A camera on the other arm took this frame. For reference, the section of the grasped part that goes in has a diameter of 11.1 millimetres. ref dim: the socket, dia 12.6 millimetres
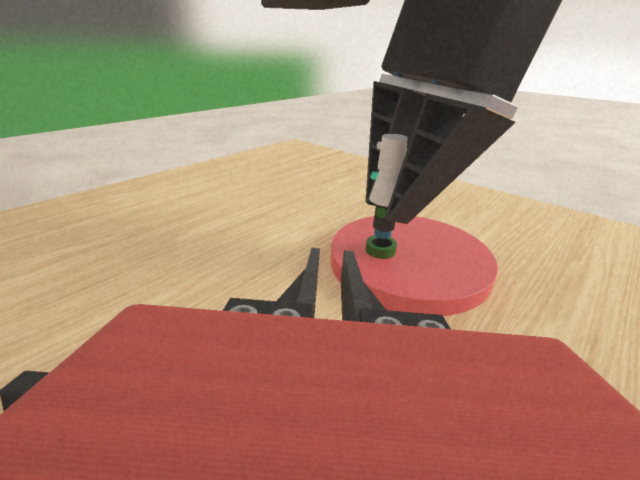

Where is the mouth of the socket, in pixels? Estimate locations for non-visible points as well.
(381, 242)

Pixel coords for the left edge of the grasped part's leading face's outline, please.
(374, 233)

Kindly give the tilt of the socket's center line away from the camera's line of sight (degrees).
61

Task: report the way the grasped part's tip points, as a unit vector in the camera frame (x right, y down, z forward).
[-0.03, 0.87, 0.49]

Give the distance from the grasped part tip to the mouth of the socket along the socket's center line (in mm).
5

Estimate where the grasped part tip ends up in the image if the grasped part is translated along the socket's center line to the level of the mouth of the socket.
(381, 242)
